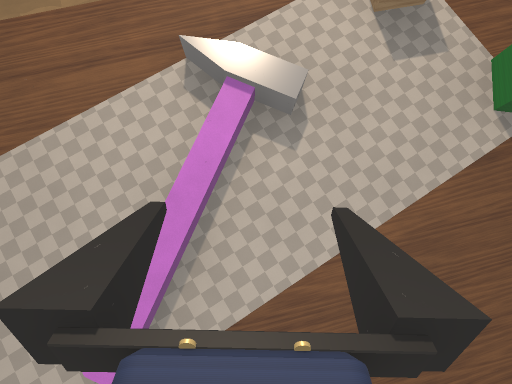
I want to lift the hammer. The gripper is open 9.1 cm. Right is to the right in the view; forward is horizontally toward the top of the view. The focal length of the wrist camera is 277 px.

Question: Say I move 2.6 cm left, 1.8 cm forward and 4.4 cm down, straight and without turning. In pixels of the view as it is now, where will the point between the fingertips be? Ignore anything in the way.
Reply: [212, 191]

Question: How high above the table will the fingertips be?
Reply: 2.4 cm

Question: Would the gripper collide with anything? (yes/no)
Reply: no

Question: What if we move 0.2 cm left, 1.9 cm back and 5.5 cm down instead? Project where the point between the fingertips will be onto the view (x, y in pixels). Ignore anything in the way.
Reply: [246, 243]

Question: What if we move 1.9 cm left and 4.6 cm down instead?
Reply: [222, 216]
